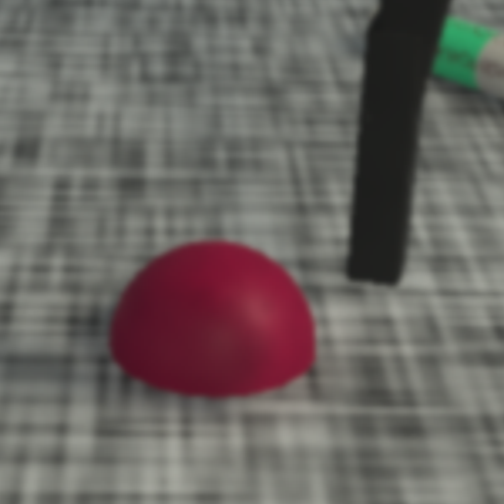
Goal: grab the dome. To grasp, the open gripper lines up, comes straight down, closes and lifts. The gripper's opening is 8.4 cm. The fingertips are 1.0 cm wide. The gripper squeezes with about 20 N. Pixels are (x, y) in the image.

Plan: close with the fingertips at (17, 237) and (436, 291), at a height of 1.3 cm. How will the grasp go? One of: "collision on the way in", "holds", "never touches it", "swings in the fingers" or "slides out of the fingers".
slides out of the fingers
